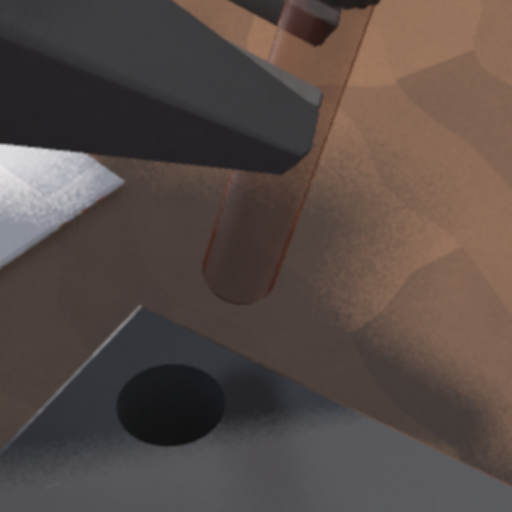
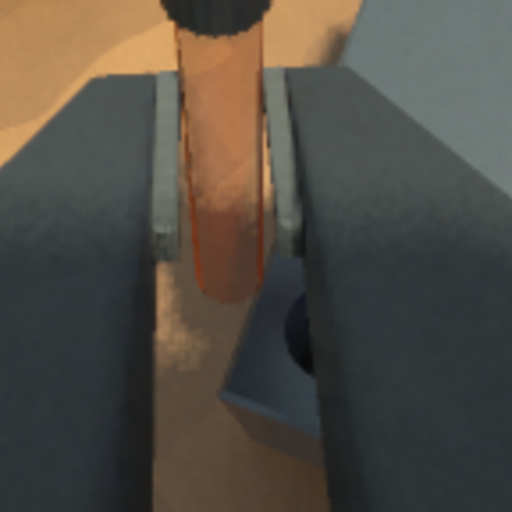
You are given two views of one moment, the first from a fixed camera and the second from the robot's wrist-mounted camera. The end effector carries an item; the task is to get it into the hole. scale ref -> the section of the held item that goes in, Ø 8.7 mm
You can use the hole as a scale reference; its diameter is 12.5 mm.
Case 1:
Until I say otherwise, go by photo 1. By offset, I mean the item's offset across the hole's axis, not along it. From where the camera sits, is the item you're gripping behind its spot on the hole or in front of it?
Behind

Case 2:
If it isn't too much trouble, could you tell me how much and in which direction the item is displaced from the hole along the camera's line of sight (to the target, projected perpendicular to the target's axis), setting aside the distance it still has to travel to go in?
10.3 mm away from the camera

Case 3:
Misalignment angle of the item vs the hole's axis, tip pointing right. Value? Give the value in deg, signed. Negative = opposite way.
-12

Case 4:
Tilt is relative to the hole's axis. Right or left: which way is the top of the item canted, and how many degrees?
Right, 12 degrees

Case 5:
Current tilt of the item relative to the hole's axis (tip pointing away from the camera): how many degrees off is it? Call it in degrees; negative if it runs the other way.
10

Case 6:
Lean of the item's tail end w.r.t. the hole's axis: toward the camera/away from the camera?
Toward
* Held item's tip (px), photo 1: (237, 276)
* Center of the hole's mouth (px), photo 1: (170, 404)
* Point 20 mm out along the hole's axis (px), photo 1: (161, 283)
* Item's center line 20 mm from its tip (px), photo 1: (273, 172)
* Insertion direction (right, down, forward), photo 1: [0.02, 0.72, 0.69]
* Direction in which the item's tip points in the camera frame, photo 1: [-0.20, 0.60, 0.78]
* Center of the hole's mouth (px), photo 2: (331, 332)
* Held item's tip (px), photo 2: (229, 275)
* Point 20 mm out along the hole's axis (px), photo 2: (323, 295)
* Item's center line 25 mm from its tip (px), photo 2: (224, 165)
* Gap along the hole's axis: 9.6 mm
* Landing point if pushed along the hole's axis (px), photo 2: (238, 293)
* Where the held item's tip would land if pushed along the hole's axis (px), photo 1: (240, 333)

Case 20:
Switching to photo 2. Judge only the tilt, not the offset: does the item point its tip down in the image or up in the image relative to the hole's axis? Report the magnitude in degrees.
15 degrees down

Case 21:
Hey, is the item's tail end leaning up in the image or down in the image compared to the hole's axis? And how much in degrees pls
15 degrees up

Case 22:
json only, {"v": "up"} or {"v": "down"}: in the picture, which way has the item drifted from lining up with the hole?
{"v": "up"}
